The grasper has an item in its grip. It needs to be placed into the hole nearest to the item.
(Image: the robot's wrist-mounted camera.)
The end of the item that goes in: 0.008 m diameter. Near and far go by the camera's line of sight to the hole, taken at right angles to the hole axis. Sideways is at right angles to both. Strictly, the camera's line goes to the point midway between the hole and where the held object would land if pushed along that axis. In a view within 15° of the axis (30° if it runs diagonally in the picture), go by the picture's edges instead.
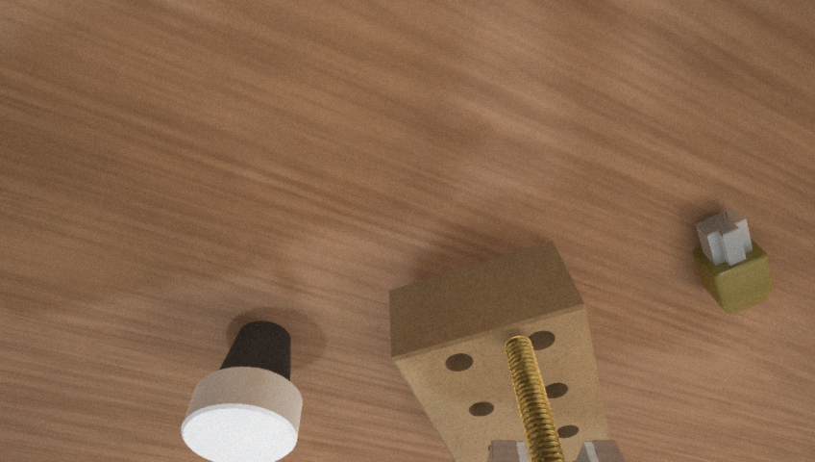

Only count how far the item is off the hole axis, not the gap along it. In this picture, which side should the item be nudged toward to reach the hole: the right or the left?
It should be nudged toward the right.
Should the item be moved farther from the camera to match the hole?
Yes
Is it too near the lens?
Yes
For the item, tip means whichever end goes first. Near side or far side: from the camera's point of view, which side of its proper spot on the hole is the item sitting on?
Near side
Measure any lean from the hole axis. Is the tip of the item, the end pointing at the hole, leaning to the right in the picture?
Yes
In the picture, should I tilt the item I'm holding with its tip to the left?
Yes
